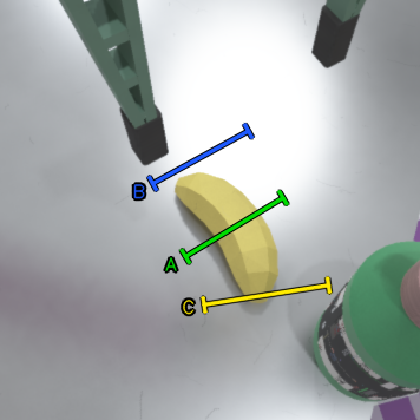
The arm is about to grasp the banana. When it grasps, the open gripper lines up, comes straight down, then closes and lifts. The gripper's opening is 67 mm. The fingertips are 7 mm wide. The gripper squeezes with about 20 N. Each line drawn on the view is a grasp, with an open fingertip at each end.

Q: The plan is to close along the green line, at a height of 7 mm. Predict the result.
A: It's held firmly, and lifts cleanly.
